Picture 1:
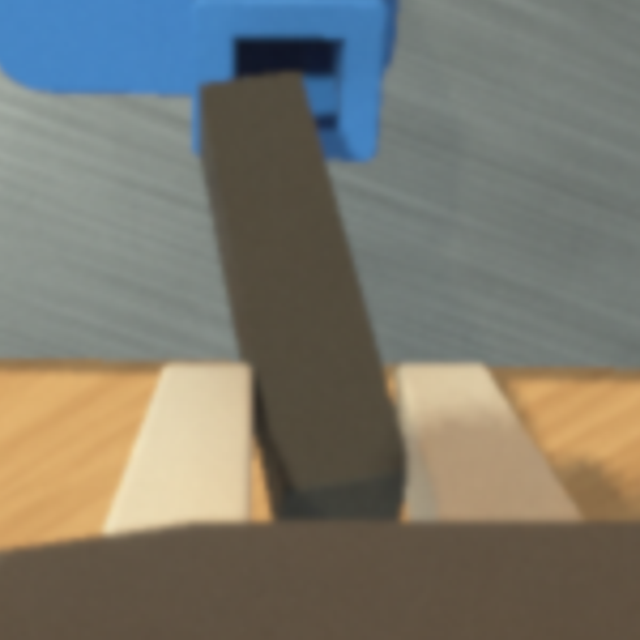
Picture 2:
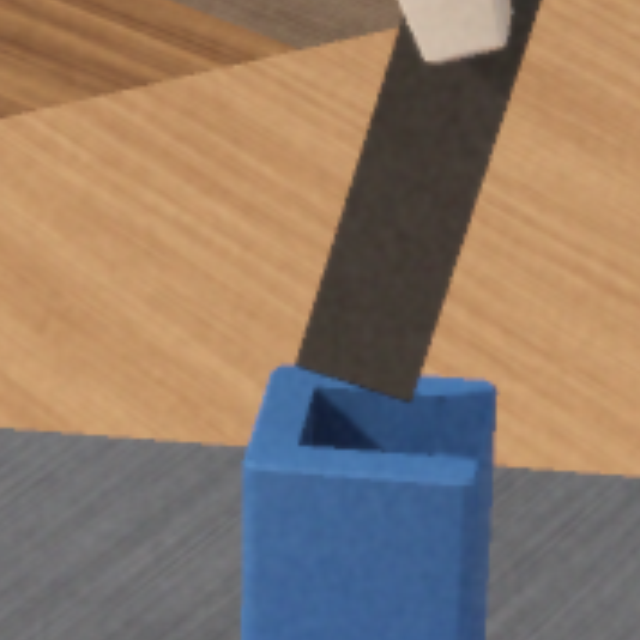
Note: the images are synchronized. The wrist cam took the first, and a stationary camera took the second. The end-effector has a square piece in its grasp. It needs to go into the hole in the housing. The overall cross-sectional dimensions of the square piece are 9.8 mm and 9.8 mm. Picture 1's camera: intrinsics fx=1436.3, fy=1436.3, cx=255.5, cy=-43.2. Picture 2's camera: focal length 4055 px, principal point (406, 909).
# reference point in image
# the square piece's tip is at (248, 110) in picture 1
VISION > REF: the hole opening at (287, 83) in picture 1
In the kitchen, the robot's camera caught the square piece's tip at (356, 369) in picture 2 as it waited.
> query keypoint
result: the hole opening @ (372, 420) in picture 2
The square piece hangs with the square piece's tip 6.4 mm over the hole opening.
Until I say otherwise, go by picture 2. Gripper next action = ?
Swing the square piece's tail end 16 degrees left and 9 degrees toward the camera, pivoting on its tip. Shift the square piece 0.0014 m right and 0.0038 m away from the camera. Then guide it straight in.
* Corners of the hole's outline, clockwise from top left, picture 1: (233, 35), (344, 37), (339, 130), (231, 128)
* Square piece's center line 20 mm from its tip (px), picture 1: (288, 281)
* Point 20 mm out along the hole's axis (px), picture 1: (291, 206)
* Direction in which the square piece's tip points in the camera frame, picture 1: [-0.18, -0.67, 0.72]
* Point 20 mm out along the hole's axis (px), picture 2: (379, 195)
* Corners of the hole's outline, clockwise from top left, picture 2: (314, 386), (445, 396), (432, 456), (297, 445)
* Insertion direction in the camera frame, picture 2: [-0.03, 0.84, 0.55]
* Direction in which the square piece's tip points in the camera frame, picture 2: [-0.30, 0.87, 0.39]
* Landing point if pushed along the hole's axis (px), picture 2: (354, 441)
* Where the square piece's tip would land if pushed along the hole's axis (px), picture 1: (248, 74)
